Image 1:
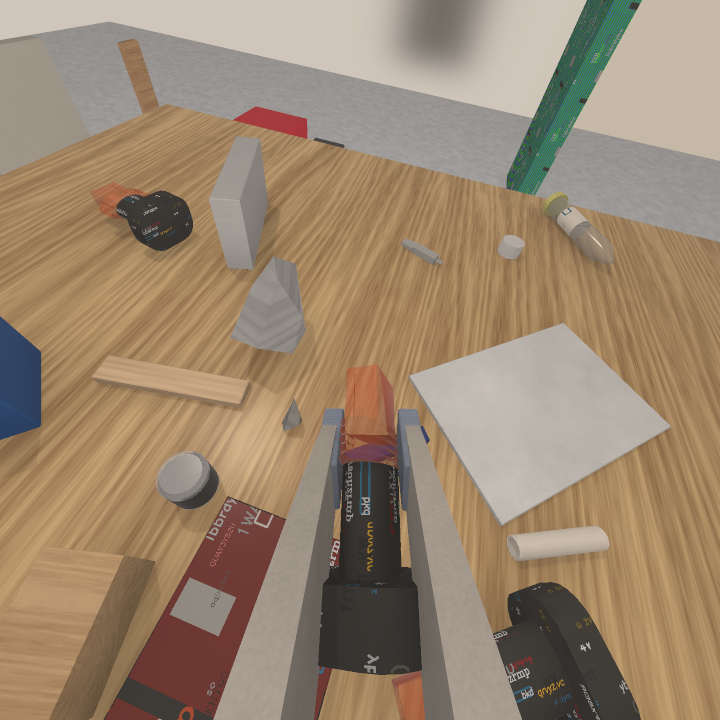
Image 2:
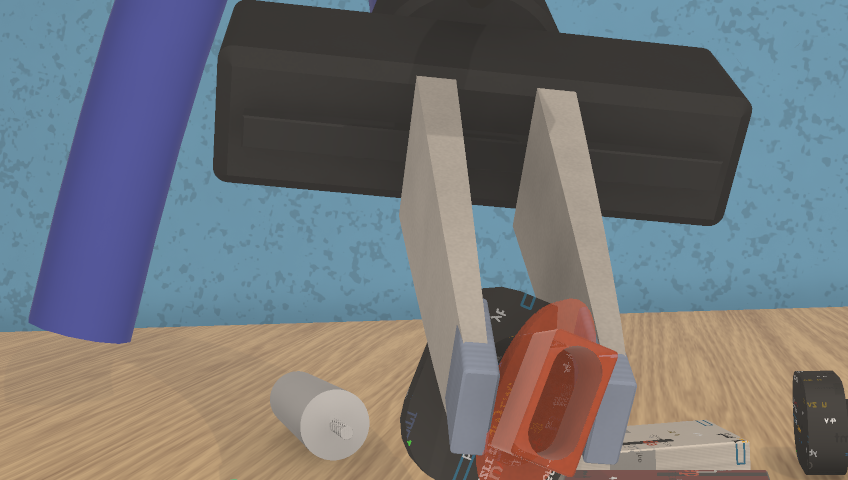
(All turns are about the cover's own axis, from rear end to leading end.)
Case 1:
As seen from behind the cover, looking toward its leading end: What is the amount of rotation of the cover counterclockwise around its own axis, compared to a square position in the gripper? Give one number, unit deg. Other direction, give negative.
17.5
